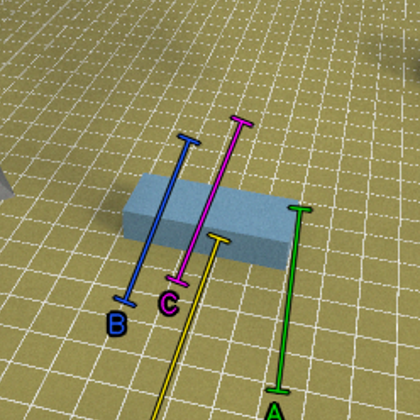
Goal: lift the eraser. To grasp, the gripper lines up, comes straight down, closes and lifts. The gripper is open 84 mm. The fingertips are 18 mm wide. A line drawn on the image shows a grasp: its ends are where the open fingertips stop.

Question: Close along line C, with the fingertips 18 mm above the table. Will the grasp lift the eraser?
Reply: No
